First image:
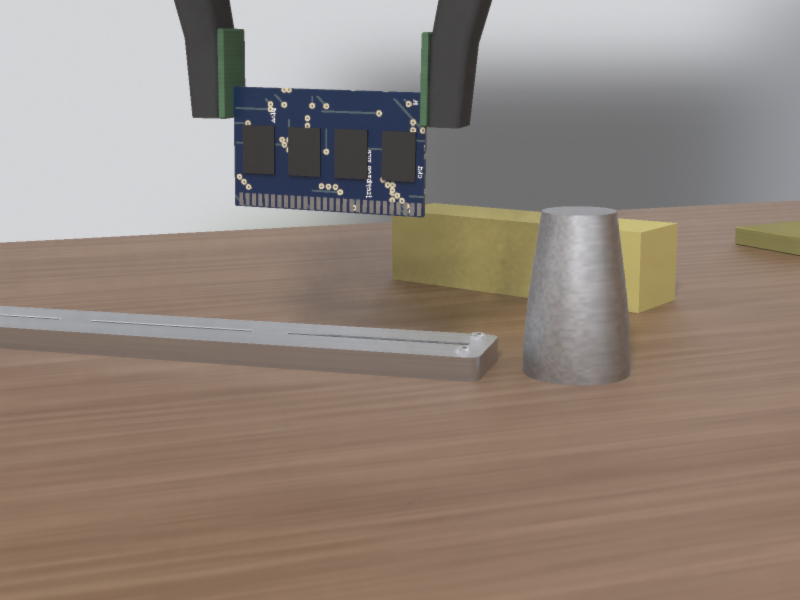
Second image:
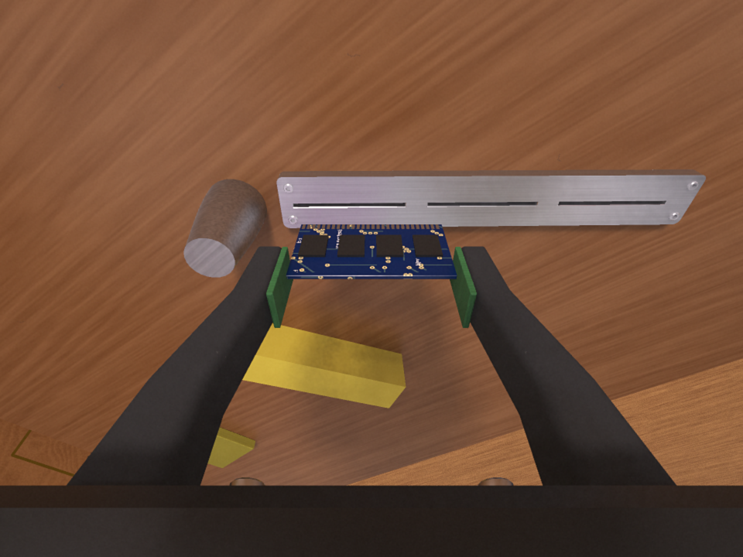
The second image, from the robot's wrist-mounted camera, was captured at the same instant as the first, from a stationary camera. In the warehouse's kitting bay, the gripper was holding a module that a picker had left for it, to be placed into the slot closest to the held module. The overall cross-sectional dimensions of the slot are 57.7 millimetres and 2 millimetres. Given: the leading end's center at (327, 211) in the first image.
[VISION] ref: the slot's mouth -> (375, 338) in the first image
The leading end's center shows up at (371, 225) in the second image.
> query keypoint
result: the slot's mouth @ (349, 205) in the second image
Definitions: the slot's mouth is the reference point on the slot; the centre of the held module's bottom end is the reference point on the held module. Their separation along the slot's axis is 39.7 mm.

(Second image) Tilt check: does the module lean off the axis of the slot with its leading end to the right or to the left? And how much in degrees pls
right, 2°
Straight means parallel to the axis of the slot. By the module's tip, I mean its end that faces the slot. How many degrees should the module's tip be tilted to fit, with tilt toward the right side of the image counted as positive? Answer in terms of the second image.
-2°
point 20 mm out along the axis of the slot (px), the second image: (349, 225)
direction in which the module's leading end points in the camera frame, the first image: [-0.02, 0.97, 0.23]
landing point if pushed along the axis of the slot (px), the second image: (368, 183)
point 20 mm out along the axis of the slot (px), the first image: (374, 272)
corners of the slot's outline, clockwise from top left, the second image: (293, 203), (404, 203), (404, 206), (294, 207)
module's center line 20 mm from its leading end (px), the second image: (371, 253)
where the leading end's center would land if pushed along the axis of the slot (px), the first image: (331, 345)
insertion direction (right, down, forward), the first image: [0.01, 0.98, 0.20]
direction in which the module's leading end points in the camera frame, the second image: [0.00, -0.62, 0.78]
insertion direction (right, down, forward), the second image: [-0.03, -0.63, 0.77]
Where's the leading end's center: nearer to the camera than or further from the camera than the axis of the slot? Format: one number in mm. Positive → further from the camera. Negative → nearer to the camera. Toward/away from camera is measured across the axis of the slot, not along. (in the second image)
-11.6
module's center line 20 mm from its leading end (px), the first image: (328, 141)
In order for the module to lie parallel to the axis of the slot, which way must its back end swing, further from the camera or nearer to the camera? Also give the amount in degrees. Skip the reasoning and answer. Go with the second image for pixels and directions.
further, 1°
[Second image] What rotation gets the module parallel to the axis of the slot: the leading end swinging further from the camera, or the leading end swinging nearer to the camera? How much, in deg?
nearer, 1°
